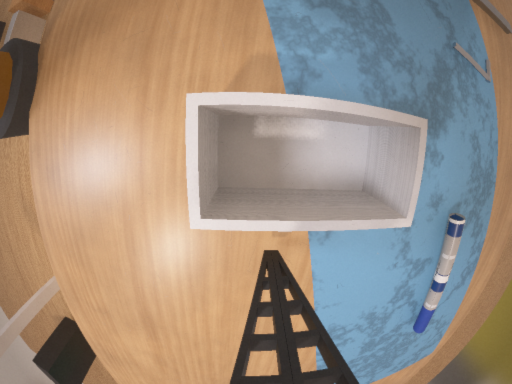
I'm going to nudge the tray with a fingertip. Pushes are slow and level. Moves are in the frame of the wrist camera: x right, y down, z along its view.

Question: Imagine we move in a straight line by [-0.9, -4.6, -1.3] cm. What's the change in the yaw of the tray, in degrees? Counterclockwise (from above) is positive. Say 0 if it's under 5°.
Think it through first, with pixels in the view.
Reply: The push goes from [270, 253] to [254, 168].
In the view, it goes mostly up.
The center of mass is at [305, 157]. Projected to the push's height, it's at [300, 155].
The push's line passes left of the center of mass.
Pushing up, left of the center of mass, turns it clockwise.
Answer: -19
